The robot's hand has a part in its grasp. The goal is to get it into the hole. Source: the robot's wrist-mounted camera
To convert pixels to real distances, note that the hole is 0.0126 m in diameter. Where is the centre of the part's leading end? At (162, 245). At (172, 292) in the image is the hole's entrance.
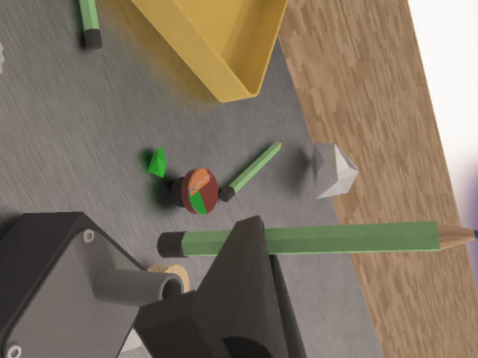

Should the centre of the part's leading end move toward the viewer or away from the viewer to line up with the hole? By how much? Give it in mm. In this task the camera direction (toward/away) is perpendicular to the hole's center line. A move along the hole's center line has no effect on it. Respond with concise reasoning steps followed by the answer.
Leading end at (162, 245), hole at (172, 292)
Gap along the axis ≈ 9.8 mm
Pushed straight in, it lands at (146, 244)
Its miss has a component of 31.5 px toward the viewer
Scale that way ≈ 1.59 px/mm
Offset = 31.5 / 1.59 = 19.8 mm
Answer: 19.8 mm away

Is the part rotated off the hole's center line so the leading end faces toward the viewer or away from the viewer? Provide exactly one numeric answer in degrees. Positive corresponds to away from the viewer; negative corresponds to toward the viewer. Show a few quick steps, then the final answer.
If it were straight, the part would be seen about 45° from end-on
It's seen about 56° from end-on
Its tail end leans 56 - 45 = 11° away from the viewer, so its leading end points toward the viewer
Answer: -11

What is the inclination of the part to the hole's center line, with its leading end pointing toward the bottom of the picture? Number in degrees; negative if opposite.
4
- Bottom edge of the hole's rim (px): (170, 307)
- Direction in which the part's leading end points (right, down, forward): [-0.92, 0.13, 0.38]
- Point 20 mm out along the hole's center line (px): (205, 296)
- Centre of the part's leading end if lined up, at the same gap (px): (188, 294)
